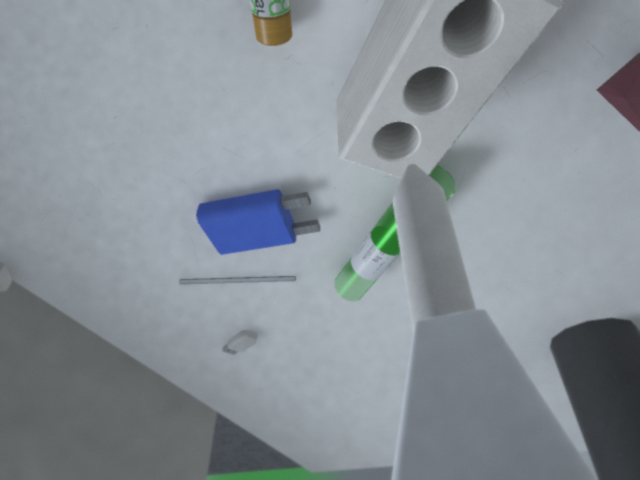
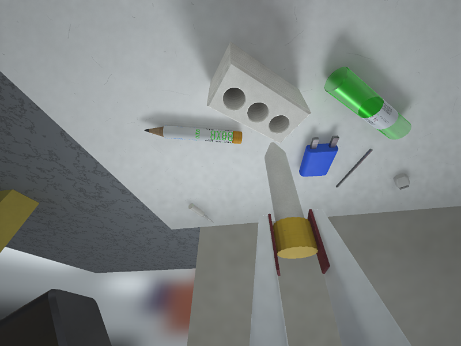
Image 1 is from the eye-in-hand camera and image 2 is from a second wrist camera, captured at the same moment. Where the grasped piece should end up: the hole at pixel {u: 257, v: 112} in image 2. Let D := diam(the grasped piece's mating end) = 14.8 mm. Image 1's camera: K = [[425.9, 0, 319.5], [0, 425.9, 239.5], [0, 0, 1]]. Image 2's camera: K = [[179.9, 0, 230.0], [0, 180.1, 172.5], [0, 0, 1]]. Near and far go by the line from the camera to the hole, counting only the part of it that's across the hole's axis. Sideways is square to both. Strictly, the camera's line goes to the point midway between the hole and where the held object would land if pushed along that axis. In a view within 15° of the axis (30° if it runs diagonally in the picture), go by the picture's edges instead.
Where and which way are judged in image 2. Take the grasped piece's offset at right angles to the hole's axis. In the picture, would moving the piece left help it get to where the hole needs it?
Yes
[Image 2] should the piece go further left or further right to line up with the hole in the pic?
further left
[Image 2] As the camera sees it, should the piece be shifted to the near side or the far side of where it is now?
the near side
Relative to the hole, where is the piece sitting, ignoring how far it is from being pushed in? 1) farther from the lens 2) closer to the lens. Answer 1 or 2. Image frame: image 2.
1
